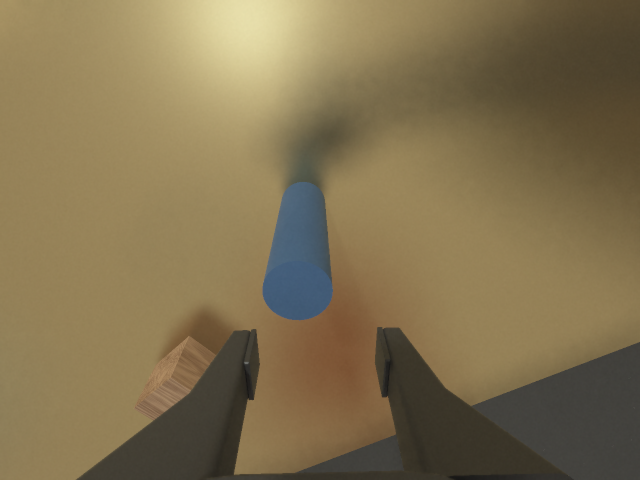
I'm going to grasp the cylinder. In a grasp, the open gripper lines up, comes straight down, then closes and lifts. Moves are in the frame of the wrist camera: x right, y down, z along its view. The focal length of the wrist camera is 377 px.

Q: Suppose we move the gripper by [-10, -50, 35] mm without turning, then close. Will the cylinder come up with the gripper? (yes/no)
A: no

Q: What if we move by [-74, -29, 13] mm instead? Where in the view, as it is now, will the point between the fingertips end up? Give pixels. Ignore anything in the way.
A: [123, 261]

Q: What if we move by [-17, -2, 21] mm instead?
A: [274, 325]

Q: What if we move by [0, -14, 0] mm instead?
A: [317, 305]

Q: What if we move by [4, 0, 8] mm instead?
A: [327, 339]
